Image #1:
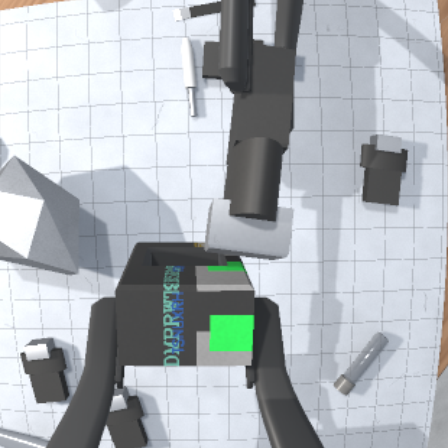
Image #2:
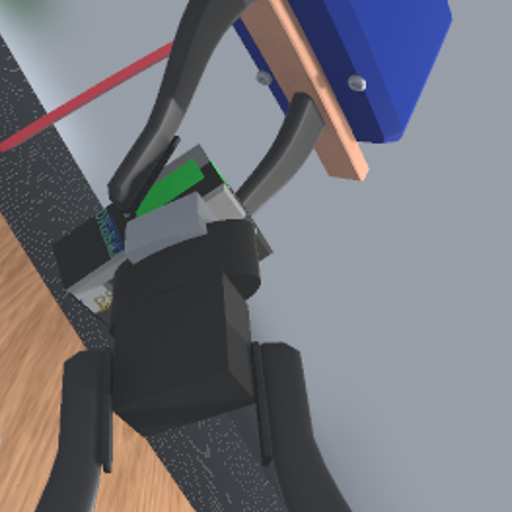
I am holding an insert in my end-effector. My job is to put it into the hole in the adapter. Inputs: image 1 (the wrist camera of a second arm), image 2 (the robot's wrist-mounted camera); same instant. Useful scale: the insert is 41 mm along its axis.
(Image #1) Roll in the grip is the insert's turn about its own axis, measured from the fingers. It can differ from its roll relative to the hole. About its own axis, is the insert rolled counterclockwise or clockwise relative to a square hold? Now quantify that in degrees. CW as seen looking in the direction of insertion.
counterclockwise, 28°

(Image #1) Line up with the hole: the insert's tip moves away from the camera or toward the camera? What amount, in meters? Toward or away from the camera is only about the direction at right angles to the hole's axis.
away, 0.0108 m

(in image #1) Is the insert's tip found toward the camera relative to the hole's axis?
yes

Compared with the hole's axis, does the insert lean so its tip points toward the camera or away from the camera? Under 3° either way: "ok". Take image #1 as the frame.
toward

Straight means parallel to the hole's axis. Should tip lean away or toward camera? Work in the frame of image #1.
away

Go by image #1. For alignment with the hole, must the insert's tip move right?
no

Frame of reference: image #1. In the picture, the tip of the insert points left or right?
left

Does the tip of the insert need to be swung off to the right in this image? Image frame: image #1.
Yes.

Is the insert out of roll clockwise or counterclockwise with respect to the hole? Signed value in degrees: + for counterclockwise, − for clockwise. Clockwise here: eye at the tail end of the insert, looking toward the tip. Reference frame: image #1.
0
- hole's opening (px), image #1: [184, 255]
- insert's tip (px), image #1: [243, 254]
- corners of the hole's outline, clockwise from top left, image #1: [151, 248], [218, 248], [223, 264], [146, 264]
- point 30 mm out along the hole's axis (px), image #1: [184, 121]
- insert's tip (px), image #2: [181, 231]
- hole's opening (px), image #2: [159, 283]
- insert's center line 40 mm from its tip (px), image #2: [183, 399]
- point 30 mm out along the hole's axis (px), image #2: [205, 389]
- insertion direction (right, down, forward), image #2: [-0.32, -0.68, 0.66]
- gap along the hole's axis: 0.0031 m
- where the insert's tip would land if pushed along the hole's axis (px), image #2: [176, 221]
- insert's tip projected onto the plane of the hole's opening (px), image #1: [243, 268]
